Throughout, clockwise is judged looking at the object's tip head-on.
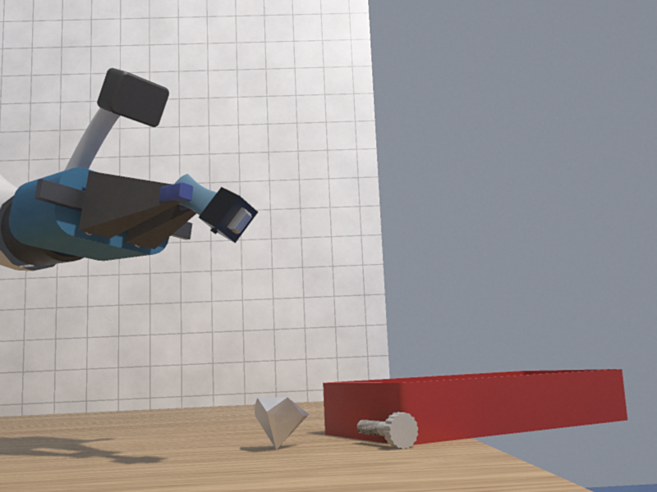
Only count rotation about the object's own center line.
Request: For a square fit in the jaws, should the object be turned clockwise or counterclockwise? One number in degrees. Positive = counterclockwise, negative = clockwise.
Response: 18

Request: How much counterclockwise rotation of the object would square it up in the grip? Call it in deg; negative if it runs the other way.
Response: 18
